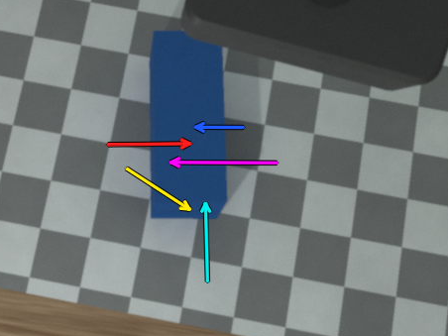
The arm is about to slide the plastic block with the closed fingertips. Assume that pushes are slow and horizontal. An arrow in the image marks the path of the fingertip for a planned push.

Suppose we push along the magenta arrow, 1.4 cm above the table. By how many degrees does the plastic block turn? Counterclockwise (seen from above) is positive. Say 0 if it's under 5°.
-32
